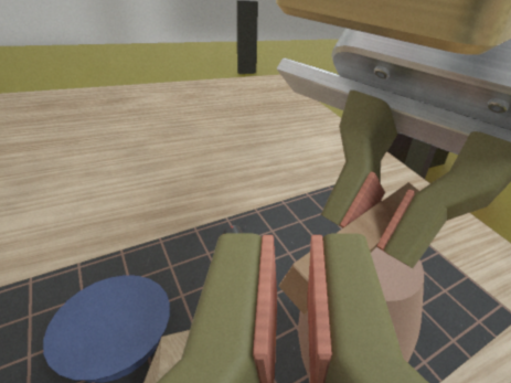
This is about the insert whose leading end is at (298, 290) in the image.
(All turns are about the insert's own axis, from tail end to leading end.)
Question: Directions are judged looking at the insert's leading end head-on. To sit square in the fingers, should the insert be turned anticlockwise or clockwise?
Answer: Anticlockwise
